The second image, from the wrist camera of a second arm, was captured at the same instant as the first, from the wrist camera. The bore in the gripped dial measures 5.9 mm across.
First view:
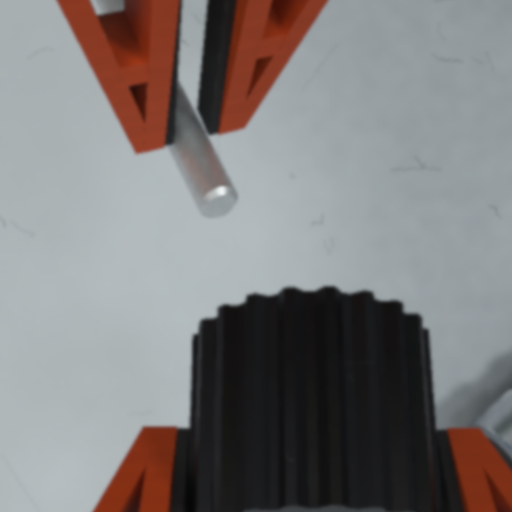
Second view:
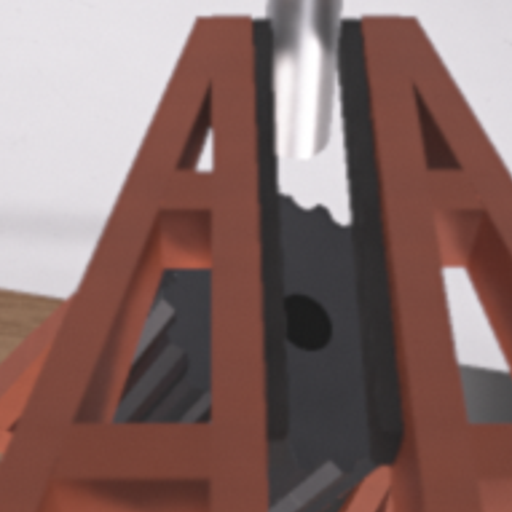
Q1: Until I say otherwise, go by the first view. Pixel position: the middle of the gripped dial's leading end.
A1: (310, 345)

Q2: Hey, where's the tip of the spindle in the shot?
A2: (220, 206)

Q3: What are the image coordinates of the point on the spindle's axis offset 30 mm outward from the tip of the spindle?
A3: (316, 397)

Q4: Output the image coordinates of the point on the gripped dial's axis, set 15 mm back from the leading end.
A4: (312, 464)

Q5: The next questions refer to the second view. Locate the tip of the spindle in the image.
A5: (295, 139)

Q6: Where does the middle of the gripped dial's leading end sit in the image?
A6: (304, 322)

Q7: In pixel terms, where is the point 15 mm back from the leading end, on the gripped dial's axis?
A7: (239, 389)

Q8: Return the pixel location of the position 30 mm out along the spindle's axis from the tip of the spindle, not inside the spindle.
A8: (281, 352)

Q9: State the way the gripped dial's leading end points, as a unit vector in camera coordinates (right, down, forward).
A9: [0.39, -0.61, -0.68]

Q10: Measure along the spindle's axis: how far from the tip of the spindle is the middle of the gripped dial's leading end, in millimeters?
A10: 23.7 mm

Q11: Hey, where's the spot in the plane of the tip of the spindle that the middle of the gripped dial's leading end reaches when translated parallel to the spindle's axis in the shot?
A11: (319, 147)

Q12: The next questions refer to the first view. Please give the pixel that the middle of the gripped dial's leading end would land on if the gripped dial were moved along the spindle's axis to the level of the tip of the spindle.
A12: (234, 197)

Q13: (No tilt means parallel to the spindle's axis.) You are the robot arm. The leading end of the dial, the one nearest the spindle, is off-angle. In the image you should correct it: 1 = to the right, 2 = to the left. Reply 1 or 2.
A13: 2

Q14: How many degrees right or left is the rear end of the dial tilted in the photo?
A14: 24° left.

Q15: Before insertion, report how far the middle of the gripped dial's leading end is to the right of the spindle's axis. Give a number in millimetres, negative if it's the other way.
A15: 2.1

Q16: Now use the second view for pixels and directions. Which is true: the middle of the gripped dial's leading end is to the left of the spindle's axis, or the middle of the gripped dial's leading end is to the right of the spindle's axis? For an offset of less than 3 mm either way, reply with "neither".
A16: neither

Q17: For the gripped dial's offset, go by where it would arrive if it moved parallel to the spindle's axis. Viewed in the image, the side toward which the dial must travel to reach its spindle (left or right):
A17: Left
